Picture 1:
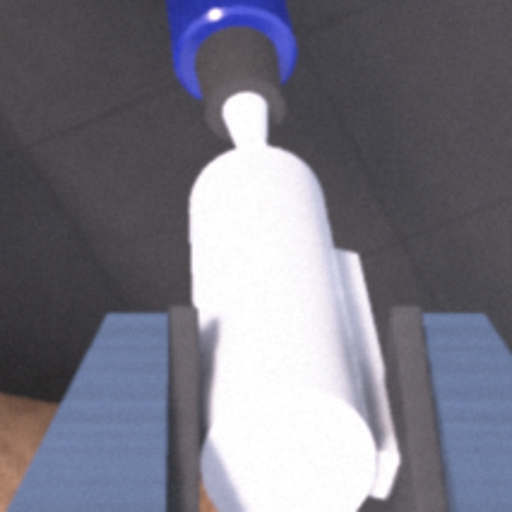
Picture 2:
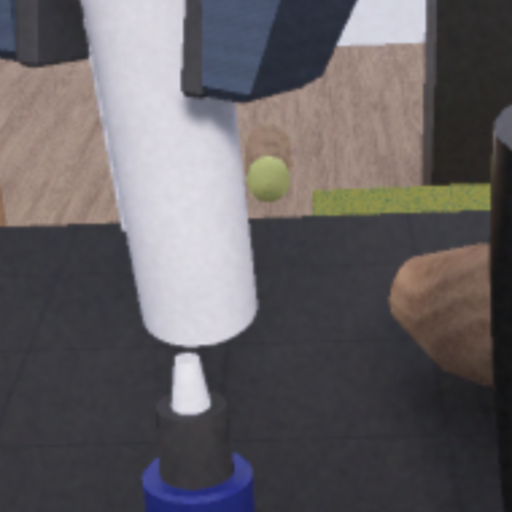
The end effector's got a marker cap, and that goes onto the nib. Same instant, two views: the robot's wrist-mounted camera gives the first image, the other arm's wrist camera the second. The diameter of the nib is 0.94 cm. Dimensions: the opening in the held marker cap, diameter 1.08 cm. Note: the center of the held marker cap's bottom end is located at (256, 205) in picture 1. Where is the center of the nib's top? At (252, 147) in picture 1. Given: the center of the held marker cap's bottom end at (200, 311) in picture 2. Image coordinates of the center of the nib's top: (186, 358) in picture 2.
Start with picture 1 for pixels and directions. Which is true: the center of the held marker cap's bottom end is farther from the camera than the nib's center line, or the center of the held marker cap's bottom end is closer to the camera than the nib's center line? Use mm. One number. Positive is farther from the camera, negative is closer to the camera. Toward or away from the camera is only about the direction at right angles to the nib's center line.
4.1
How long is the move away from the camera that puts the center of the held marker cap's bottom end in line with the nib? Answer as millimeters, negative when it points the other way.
-4.1
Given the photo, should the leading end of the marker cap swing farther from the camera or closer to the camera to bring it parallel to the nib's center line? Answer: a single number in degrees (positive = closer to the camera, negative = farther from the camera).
13
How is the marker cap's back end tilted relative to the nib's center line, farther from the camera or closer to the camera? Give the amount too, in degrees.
13° closer
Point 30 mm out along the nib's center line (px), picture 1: (293, 370)
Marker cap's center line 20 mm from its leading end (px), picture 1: (269, 313)
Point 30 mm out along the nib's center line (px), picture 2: (163, 91)
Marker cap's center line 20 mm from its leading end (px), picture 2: (177, 155)
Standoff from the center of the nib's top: 4.2 mm
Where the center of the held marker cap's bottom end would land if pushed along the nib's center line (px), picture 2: (202, 344)
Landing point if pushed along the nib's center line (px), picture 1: (251, 178)
